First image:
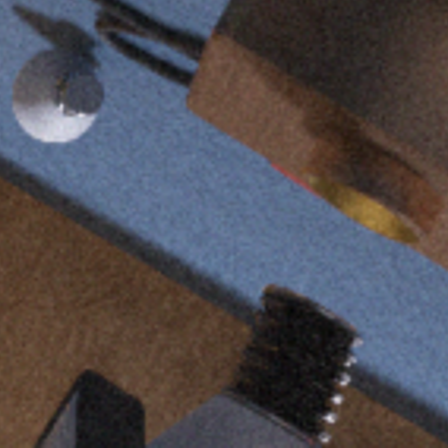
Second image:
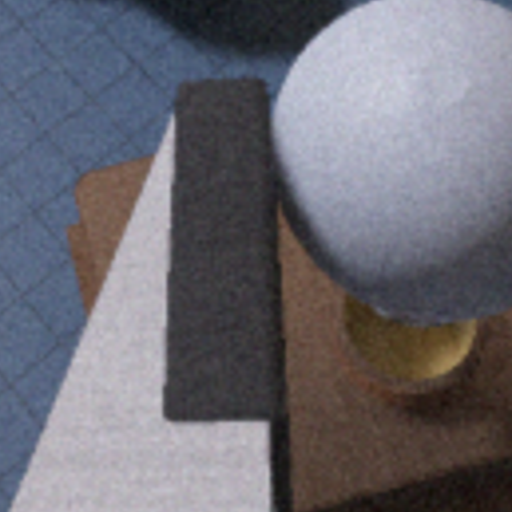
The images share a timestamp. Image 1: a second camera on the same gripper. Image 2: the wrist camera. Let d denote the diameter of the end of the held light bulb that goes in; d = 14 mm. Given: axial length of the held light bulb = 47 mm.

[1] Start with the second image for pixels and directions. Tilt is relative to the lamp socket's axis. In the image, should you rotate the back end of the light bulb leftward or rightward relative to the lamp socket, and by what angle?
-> Rightward, 2°
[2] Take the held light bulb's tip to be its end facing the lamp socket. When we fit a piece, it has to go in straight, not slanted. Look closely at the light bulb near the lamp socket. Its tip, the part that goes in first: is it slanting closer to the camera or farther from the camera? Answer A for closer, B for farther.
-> B
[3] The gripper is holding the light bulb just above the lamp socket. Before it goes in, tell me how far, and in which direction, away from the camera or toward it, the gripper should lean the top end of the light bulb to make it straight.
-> 2 degrees, away from the camera
